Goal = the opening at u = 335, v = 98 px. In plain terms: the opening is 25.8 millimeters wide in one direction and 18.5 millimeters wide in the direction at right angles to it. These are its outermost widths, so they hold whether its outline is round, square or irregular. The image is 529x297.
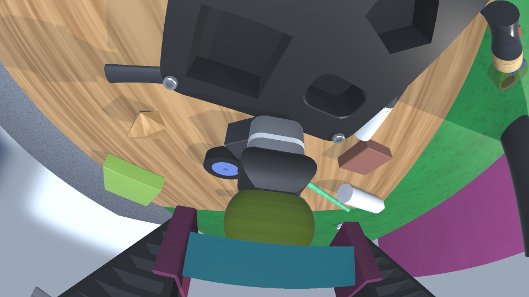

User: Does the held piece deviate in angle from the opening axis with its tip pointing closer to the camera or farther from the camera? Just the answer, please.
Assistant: farther
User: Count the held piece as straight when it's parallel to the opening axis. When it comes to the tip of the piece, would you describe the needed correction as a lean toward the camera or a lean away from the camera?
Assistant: Toward
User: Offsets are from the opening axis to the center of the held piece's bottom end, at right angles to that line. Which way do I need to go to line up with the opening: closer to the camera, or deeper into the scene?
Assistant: Closer to the camera.
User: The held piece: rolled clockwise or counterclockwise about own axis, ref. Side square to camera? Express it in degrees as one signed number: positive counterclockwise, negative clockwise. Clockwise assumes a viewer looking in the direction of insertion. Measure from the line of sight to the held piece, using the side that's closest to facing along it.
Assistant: -10
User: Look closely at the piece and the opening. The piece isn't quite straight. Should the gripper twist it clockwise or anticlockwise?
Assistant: clockwise
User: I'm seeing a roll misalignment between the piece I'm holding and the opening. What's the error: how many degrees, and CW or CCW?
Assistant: 13° CCW
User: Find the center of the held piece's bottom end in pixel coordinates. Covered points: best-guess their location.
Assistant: (276, 129)
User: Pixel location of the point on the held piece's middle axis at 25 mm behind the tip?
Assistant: (273, 176)
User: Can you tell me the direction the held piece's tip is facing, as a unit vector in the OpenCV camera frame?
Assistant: [0.07, -0.80, 0.60]
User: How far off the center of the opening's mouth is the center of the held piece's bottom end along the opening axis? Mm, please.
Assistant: 2.2 mm
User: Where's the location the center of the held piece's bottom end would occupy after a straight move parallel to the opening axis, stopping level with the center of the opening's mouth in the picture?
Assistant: (276, 126)
